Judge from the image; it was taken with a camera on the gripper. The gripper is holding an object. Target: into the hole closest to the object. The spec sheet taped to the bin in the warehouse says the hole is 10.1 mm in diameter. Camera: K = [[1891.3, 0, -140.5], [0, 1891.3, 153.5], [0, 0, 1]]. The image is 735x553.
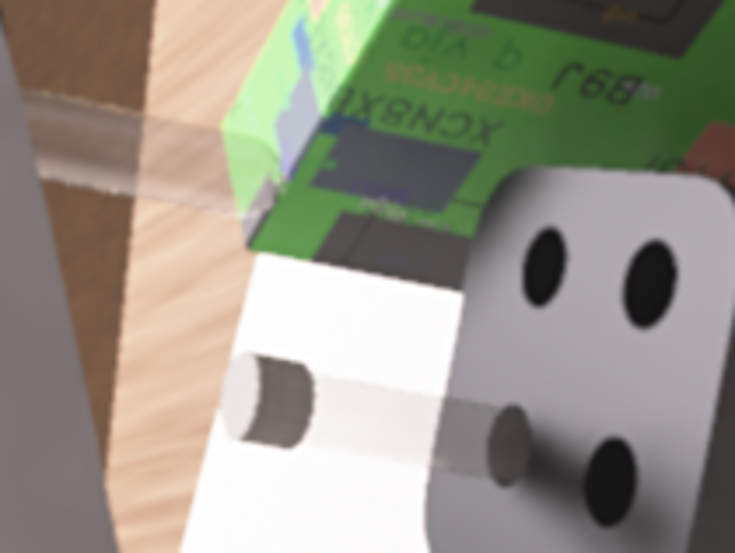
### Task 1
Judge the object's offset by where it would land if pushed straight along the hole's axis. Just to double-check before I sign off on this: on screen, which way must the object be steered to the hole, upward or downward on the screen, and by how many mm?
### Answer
Downward, 2.5 mm
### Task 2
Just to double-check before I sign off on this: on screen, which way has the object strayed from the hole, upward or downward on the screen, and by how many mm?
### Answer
Upward, 2.5 mm
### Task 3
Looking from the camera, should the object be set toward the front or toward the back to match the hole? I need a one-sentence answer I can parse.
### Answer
It should be set toward the front.
